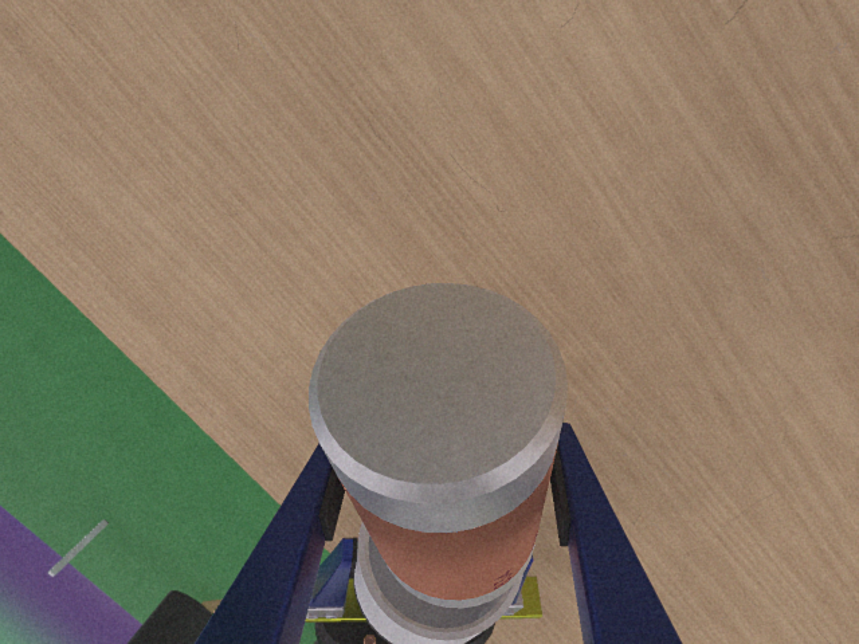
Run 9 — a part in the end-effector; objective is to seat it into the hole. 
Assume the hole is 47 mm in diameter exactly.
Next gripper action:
Swing the part's back end 13.9 degrees to the right, pivoting on its leading end. Move the part 2 mm to the right and 3 mm toward the top of the picture. Then push it straight in.
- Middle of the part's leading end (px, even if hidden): (456, 523)
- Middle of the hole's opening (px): (442, 544)
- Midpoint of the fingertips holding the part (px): (448, 432)
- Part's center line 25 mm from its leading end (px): (451, 487)
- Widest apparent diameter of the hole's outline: 155 px
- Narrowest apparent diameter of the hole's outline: 143 px
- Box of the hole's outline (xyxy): [369, 474, 514, 626]
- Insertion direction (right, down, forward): [-0.15, 0.59, 0.79]
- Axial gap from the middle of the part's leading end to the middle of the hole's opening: 32 mm
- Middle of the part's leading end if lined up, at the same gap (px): (463, 512)
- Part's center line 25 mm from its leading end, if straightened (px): (477, 490)
